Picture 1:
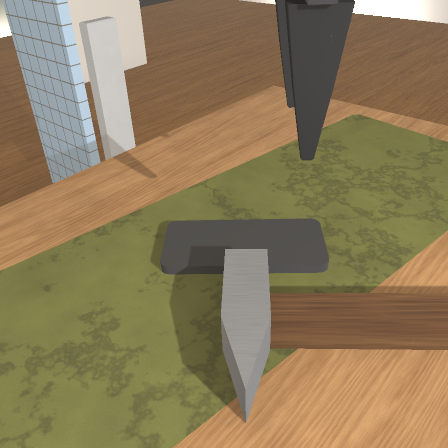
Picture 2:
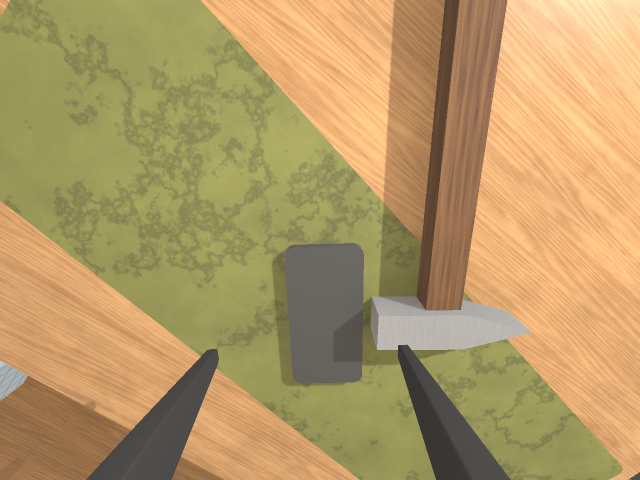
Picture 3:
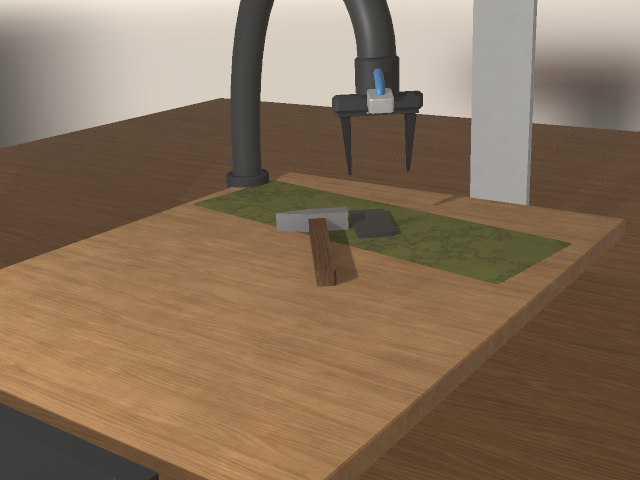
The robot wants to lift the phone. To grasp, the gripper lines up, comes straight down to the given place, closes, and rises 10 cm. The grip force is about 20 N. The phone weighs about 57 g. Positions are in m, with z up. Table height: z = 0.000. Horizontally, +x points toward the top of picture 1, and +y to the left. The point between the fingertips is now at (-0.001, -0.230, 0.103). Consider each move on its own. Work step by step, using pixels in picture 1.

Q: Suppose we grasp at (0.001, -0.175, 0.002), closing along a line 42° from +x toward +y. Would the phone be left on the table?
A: Open fingertips: (195, 219) and (266, 263)
Their height above the table: 0.002 m
Way in: a finger hits the phone at (264, 259).
Answer: Yes

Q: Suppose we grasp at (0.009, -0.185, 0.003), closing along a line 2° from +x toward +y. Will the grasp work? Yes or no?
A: Open fingertips: (236, 205) and (242, 266)
Their height above the table: 0.003 m
Way in: a finger hits the phone at (239, 261).
Answer: No

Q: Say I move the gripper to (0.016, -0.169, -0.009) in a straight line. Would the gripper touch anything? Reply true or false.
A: Path of the gripper's tip: (298, 130) to (221, 239)
Height above the table: 0.103 m to -0.009 m
After 0.110 m, a finger hits the phone at (227, 258).
Answer: true

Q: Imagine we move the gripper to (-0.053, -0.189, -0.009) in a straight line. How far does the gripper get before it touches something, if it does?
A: Path of the gripper's tip: (298, 130) to (246, 291)
Height above the table: 0.103 m to -0.009 m
After 0.084 m, a finger hits the hammer at (263, 275).
Answer: About 0.084 m
